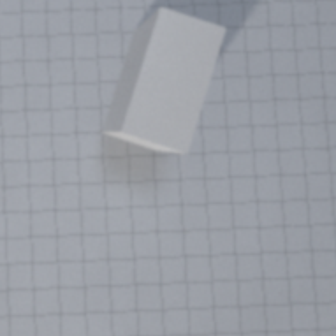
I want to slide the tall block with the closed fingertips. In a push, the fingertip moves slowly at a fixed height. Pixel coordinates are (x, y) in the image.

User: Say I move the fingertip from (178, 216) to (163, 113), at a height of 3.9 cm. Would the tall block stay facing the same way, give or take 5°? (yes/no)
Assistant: yes
